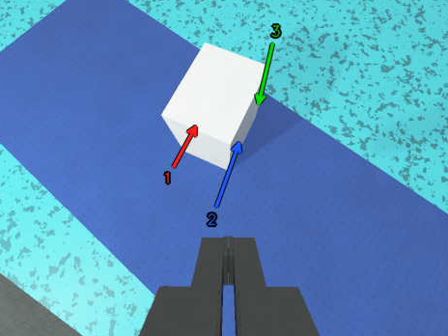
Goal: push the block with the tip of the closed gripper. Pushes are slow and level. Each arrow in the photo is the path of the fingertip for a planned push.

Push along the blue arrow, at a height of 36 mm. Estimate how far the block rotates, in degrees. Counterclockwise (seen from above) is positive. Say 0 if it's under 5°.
18

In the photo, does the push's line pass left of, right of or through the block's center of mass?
Right of it

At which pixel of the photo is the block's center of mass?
(218, 116)

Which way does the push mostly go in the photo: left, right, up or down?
up

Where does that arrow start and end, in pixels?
From (216, 206) to (238, 143)
